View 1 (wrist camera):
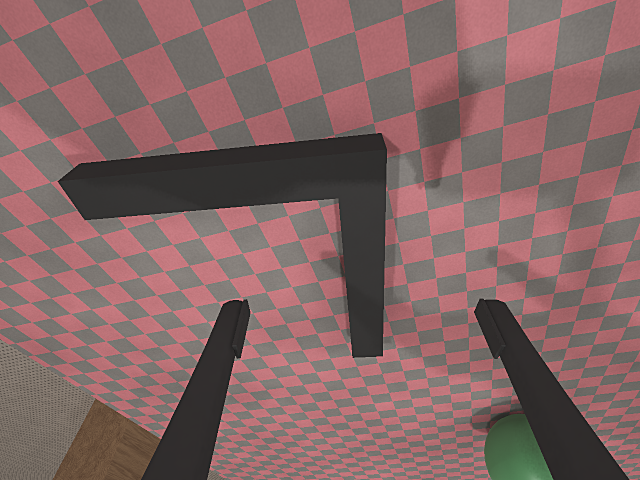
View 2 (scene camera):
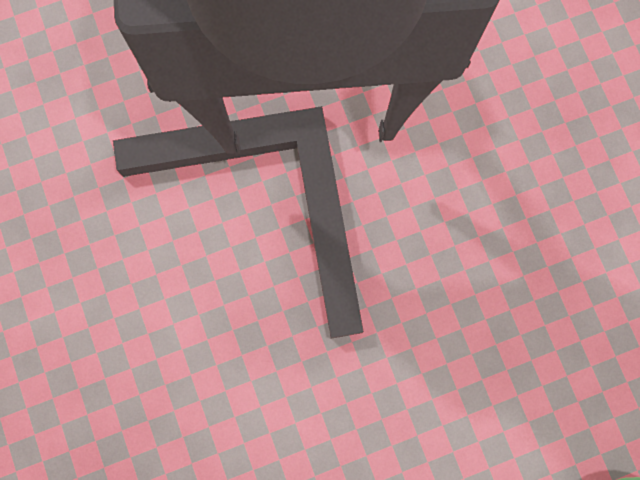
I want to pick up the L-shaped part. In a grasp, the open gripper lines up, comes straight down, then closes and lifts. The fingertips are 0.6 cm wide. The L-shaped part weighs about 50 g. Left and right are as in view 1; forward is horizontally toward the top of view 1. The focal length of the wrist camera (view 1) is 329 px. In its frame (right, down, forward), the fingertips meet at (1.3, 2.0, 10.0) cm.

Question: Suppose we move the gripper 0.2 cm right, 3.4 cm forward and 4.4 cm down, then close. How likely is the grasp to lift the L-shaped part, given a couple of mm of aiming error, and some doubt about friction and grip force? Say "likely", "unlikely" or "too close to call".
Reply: unlikely

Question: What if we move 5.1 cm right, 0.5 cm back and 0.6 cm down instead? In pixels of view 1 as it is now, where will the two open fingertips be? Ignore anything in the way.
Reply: (408, 301) and (622, 300)

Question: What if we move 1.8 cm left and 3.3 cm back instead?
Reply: (212, 361) and (399, 361)

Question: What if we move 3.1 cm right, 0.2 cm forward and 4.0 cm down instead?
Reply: (343, 224) and (520, 222)
